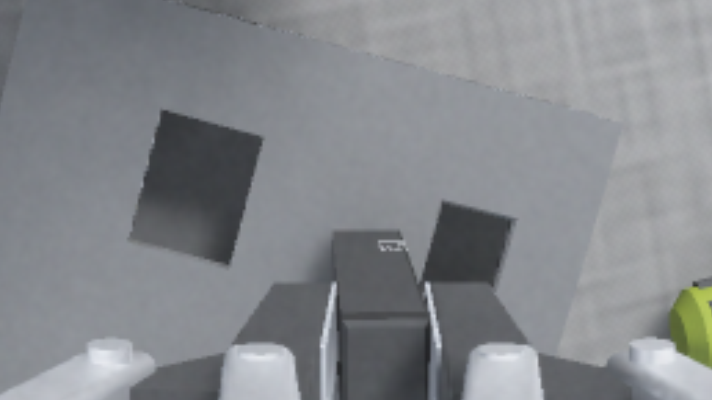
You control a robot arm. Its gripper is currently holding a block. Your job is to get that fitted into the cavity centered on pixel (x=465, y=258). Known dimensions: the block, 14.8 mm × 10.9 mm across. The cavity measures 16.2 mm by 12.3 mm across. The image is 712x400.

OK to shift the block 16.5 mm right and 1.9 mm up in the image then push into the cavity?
Not yet. Tilt the block's tail end 2° up in the image, pivoting on its tip. Twist it 15° clockwise, as seen from its tail end. Then make that move, and slide it straight in.
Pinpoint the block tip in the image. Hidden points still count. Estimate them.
(365, 273)
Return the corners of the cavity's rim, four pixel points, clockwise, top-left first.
(442, 203), (513, 220), (486, 312), (416, 296)
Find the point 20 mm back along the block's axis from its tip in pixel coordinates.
(372, 308)
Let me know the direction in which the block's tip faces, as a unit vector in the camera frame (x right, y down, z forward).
[-0.06, -0.06, 1.00]
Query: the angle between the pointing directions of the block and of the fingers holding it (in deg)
5°
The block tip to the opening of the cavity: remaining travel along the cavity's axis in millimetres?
0.5 mm
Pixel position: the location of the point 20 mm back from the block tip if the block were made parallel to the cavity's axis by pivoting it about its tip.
(376, 303)
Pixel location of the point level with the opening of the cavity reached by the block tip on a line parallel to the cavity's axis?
(365, 272)
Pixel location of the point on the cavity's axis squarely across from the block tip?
(465, 259)
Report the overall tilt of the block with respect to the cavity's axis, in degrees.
3°
